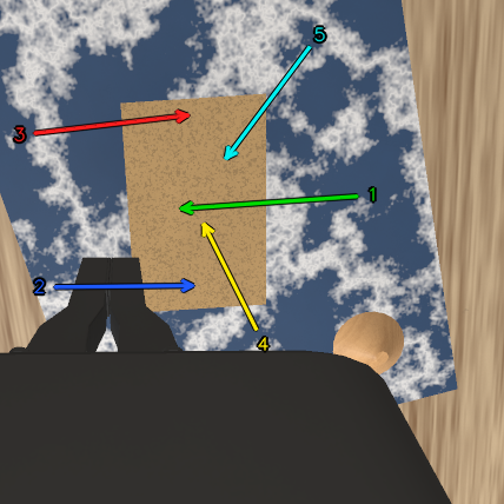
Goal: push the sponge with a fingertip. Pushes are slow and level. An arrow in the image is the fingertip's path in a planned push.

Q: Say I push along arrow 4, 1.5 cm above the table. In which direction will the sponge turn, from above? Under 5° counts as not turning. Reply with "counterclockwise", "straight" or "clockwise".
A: straight
